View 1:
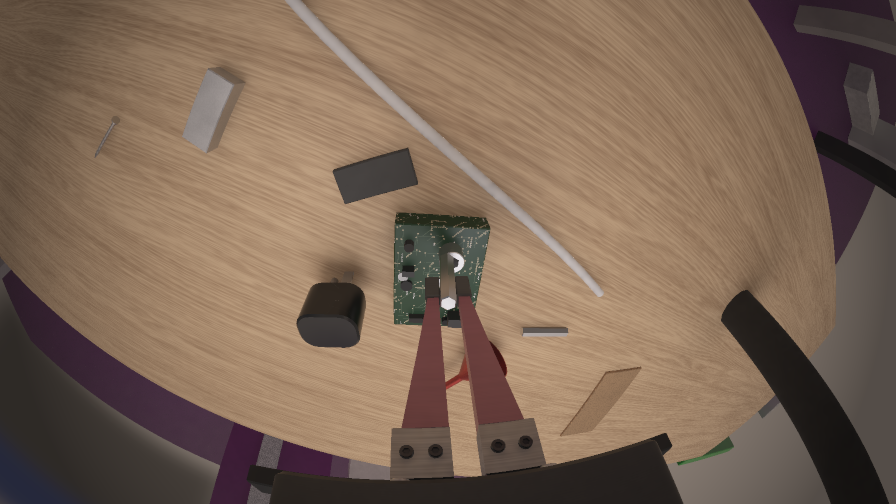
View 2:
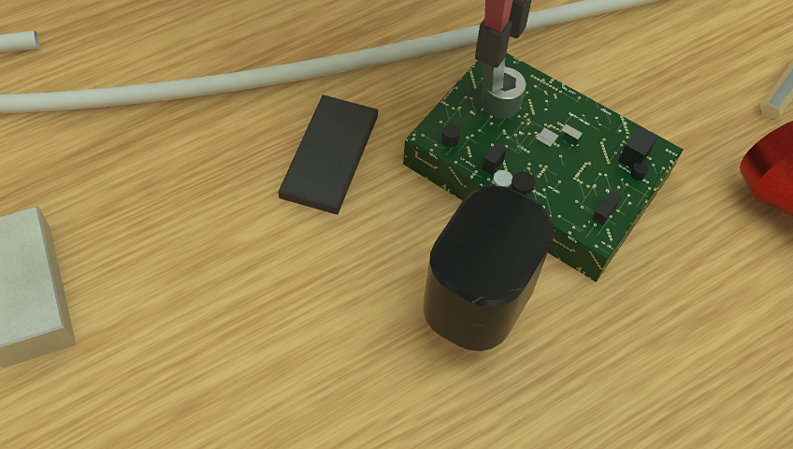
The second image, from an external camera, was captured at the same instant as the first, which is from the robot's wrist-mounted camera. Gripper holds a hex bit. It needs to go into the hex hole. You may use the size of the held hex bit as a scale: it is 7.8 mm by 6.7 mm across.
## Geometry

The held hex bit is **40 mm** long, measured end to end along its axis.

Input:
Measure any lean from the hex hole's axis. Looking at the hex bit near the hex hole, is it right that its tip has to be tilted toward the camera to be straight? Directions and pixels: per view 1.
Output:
Yes
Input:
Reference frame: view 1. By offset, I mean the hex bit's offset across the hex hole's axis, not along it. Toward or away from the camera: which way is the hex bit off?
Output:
Toward the camera
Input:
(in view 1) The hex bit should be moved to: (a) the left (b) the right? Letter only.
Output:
b
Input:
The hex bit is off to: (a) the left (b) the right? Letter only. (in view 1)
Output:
a
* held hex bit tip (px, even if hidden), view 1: (446, 258)
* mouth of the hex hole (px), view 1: (452, 263)
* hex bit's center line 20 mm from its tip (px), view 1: (447, 279)
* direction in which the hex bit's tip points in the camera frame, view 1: [-0.02, -0.46, 0.89]
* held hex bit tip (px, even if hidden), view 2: (492, 83)
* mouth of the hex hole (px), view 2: (505, 82)
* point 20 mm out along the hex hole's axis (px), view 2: (514, 38)
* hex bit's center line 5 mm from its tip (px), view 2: (493, 73)
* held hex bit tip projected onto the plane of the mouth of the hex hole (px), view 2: (492, 84)
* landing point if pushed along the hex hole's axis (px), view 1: (446, 258)
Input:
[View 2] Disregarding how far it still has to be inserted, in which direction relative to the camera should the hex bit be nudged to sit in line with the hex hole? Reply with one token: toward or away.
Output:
away
